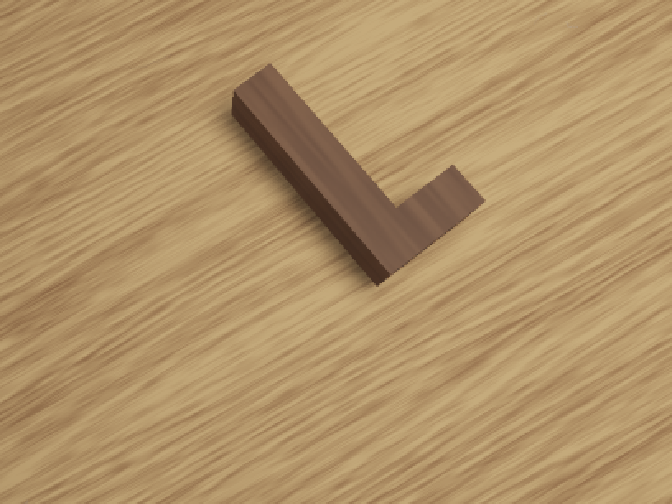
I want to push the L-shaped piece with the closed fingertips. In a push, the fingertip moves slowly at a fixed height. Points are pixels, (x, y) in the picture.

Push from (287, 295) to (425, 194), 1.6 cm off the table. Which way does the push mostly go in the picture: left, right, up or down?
right

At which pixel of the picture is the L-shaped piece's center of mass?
(348, 183)

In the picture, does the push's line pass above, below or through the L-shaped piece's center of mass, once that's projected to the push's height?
Below it

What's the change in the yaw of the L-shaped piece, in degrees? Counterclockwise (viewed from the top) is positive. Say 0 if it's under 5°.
40
